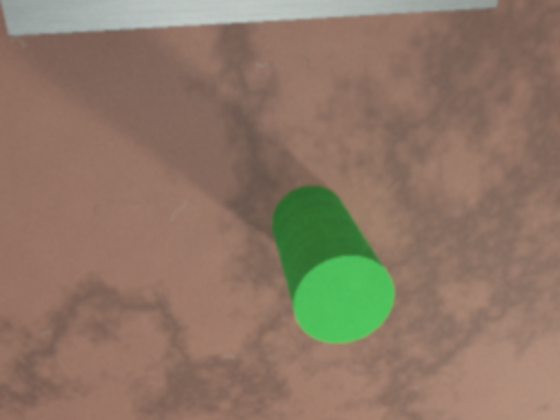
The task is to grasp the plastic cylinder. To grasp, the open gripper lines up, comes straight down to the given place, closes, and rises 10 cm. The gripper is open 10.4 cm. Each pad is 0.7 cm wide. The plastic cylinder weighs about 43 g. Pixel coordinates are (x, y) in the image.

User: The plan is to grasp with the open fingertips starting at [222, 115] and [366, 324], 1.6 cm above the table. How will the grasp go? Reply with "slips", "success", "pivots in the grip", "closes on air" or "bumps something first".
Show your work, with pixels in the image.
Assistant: Way in: clear.
The fingers overlap it by 4.9 cm from their tips.
Width at the pads: 3.0 cm
Once gripped, the pads press on it head-on.
Weight: about 43 g
Center of mass: [323, 255], 0.3 cm horizontally from the middle of where it's gripped
The pads can hold that.
Answer: success
